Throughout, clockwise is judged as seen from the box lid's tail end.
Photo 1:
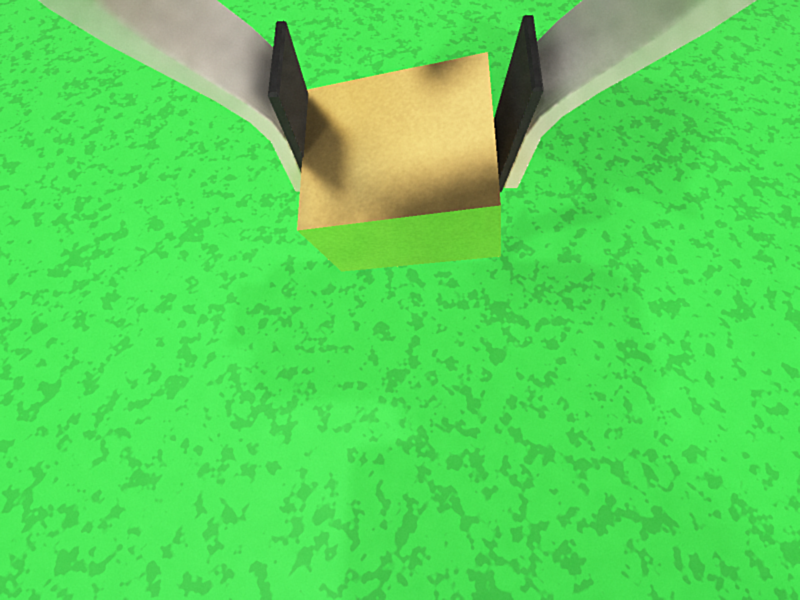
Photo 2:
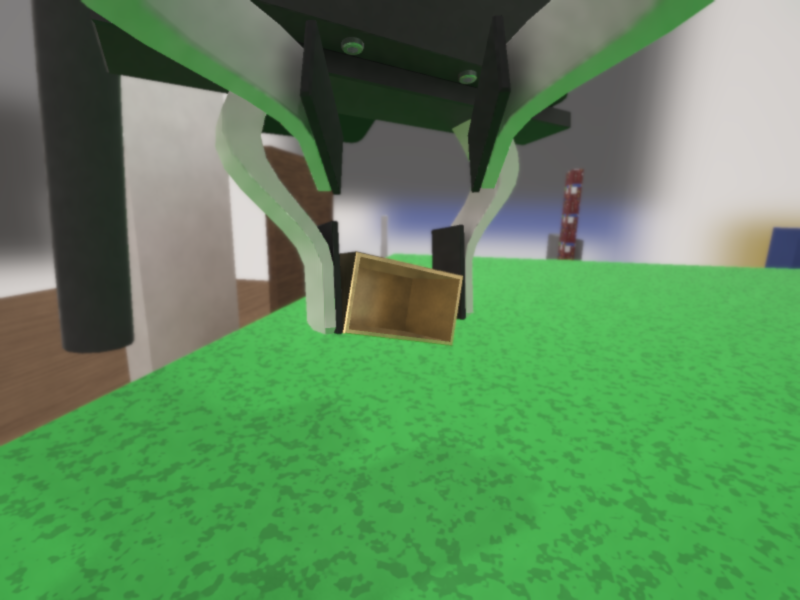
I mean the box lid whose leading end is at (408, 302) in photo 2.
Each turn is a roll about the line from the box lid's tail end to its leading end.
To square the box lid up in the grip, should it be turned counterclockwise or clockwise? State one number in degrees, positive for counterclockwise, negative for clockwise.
-12

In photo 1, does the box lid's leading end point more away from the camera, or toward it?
Away

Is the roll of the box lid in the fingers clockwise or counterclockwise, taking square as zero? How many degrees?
Counterclockwise, 12°
